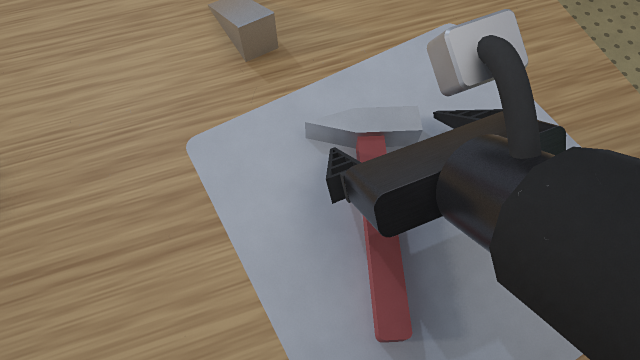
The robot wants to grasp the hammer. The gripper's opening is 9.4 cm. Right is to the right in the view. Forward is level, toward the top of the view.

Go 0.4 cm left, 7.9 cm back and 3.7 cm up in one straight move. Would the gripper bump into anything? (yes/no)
no
